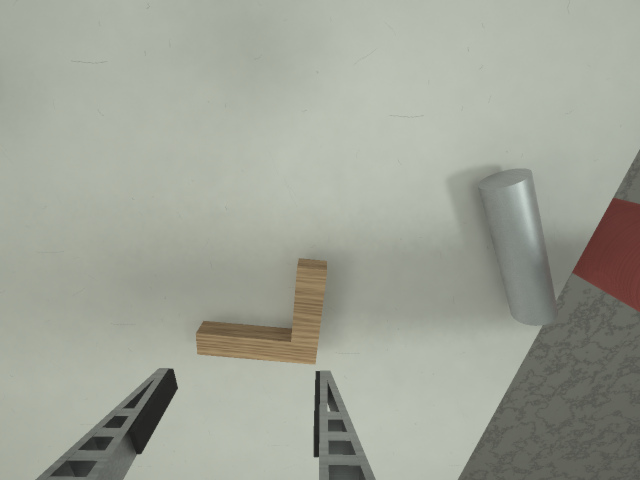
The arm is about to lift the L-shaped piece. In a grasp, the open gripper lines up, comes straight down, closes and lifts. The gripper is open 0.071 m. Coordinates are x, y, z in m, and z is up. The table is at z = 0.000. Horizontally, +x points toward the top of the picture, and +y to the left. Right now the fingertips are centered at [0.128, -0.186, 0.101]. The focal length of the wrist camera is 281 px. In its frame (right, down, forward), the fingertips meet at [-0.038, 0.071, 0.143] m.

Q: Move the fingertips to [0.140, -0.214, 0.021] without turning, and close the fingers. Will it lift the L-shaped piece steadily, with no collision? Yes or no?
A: No

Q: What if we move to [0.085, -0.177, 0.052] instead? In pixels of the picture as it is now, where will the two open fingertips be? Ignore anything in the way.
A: [207, 366] and [304, 367]

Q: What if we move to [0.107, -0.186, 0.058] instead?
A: [213, 349] and [317, 350]
